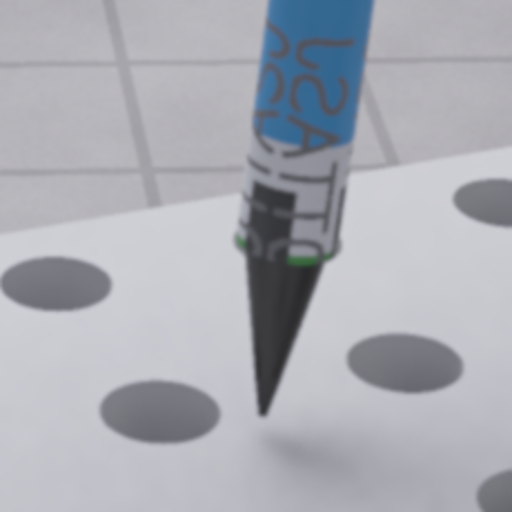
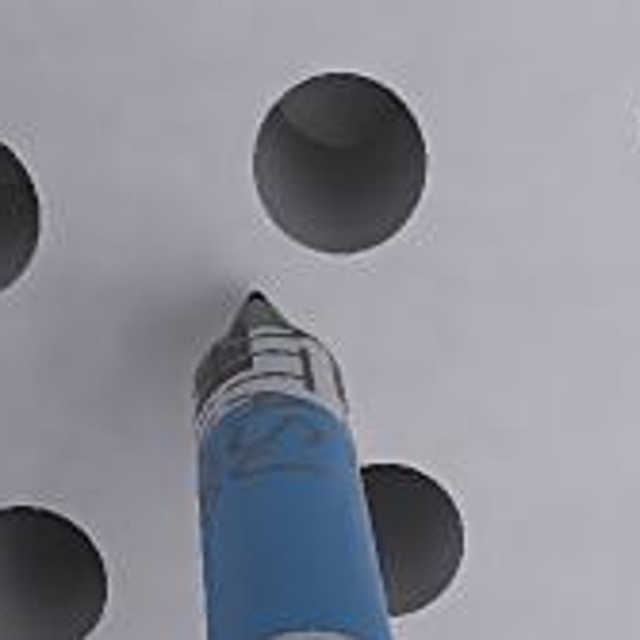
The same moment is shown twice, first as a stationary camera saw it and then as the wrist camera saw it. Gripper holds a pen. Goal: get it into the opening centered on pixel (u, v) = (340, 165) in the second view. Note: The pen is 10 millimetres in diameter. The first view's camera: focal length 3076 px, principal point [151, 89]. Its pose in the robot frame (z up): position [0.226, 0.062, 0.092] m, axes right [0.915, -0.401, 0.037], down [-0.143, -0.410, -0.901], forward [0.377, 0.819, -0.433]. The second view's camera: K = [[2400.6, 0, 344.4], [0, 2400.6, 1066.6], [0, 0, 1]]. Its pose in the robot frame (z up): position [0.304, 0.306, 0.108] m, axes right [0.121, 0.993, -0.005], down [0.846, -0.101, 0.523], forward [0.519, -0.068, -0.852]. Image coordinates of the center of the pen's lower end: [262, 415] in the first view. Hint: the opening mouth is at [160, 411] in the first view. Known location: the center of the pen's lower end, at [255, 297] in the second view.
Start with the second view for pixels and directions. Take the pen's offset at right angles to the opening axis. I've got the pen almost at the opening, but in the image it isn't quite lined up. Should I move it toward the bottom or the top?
top
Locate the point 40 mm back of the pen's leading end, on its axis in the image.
[286, 541]
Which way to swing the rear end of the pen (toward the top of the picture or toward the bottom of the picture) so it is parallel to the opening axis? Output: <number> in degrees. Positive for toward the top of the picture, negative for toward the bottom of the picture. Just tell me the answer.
6
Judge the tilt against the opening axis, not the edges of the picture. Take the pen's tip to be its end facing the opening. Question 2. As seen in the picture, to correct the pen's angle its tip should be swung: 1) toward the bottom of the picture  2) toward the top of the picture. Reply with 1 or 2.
1
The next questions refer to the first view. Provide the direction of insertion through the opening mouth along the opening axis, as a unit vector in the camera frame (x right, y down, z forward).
[-0.04, 0.90, 0.43]
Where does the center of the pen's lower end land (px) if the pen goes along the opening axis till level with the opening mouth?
[261, 432]
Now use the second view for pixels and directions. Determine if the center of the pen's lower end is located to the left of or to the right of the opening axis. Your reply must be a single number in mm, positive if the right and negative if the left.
-6.0
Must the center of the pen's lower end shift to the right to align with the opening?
Yes
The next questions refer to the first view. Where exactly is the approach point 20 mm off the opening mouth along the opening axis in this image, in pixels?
[168, 235]
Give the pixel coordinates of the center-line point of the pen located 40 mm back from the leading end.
[316, 32]
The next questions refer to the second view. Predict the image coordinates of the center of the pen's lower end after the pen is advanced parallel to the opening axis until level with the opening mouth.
[256, 290]
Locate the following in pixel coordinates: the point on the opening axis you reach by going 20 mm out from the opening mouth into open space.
[337, 229]
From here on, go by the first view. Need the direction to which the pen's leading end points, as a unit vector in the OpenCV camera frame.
[-0.12, 0.94, 0.33]
